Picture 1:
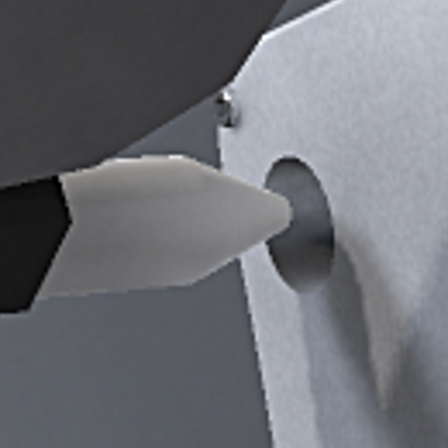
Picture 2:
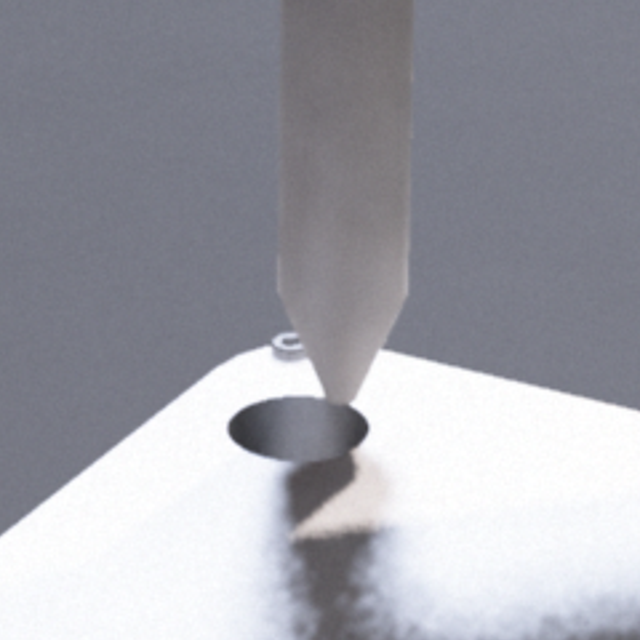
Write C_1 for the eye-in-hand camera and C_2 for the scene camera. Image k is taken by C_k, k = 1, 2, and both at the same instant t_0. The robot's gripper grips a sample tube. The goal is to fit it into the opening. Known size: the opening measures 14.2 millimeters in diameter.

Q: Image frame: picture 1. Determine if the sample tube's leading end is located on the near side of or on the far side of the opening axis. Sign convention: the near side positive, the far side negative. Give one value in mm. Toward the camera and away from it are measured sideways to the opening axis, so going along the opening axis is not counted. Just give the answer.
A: 4
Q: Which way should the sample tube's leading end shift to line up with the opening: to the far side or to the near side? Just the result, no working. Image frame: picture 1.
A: Far side
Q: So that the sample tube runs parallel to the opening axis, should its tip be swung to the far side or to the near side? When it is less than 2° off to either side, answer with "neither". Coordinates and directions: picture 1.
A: Far side
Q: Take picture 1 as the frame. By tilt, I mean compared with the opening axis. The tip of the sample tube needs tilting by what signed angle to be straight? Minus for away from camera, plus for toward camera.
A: -3°
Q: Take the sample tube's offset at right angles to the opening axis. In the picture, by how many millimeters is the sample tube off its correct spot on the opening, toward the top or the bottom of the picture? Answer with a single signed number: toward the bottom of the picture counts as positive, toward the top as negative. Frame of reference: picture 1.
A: -2 mm
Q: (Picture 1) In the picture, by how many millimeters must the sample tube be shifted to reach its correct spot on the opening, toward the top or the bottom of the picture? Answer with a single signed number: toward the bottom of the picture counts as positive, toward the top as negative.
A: +2 mm
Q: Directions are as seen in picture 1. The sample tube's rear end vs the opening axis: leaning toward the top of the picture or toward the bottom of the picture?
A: Up
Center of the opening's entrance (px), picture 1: (296, 226)
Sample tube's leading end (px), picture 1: (283, 212)
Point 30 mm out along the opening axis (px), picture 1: (33, 274)
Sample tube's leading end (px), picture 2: (341, 398)
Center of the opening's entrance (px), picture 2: (298, 427)
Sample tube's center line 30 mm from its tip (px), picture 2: (345, 104)
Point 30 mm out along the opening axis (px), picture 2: (299, 146)
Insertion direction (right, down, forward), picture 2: [-0.07, 0.90, 0.43]
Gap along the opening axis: 4 mm
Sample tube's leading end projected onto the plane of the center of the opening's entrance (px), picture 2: (340, 430)
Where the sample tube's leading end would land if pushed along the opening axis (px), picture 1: (313, 207)
